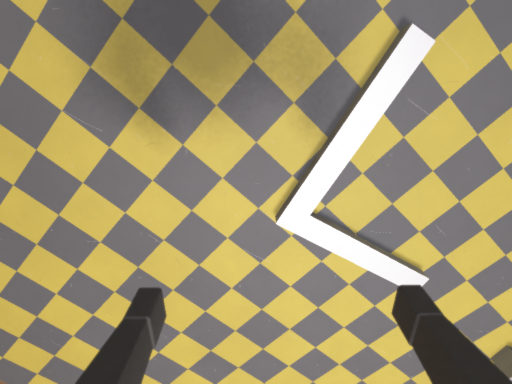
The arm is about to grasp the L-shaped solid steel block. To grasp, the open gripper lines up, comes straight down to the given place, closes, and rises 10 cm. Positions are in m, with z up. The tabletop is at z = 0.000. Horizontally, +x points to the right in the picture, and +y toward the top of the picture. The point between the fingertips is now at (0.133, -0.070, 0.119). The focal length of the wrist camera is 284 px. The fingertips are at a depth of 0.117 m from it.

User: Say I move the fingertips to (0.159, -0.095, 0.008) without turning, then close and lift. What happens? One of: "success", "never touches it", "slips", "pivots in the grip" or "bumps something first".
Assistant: success

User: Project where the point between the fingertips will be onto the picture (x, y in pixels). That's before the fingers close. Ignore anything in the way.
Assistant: (298, 221)

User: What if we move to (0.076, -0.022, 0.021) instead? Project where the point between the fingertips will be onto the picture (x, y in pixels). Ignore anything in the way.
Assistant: (182, 134)

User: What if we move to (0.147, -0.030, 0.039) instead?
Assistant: (292, 153)

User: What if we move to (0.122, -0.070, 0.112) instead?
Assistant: (253, 288)

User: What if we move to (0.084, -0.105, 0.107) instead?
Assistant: (176, 338)
